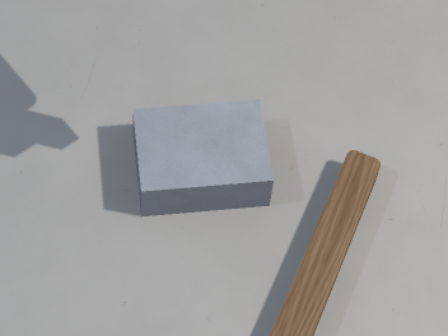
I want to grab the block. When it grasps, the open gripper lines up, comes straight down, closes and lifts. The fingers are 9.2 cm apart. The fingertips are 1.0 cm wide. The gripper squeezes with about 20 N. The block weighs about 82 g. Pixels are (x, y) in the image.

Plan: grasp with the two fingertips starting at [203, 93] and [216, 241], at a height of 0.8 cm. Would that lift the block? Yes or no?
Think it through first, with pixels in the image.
Way in: clear.
The fingers overlap it by 1.8 cm from their tips.
Width at the pads: 5.0 cm
Once gripped, the pads press on it head-on.
Weight: about 82 g
Center of mass: [200, 157], 0.5 cm horizontally from the middle of where it's gripped
The pads can hold that.
Answer: Yes
